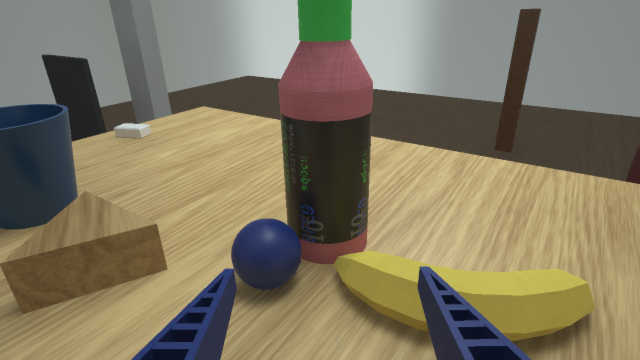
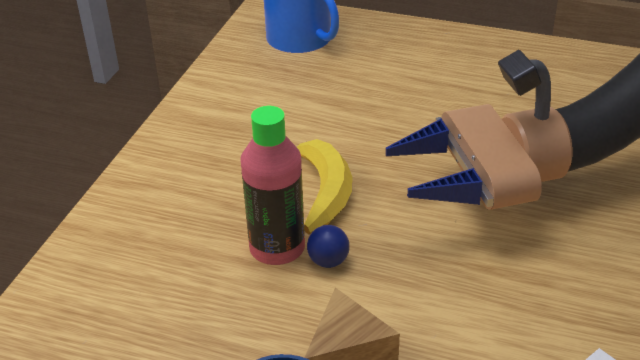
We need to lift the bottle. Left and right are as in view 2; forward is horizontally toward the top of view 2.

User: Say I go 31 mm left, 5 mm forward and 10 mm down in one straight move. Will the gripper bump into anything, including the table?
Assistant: No
